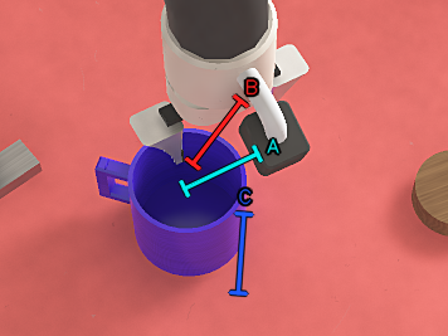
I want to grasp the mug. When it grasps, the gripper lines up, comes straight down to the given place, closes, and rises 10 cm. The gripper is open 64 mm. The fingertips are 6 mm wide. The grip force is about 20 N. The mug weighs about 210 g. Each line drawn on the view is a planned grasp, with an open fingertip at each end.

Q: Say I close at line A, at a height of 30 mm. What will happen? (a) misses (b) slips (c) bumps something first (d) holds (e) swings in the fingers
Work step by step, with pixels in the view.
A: Open fingertips: [184, 188] and [257, 153]
Way in: clear.
The fingers overlap it by 46 mm from their tips.
Width at the pads: 6 mm
Once gripped, the pads press on it head-on.
Weight: about 210 g
Center of mass: [181, 205], 44 mm horizontally from the middle of where it's gripped
The pads can hold that.
Answer: d
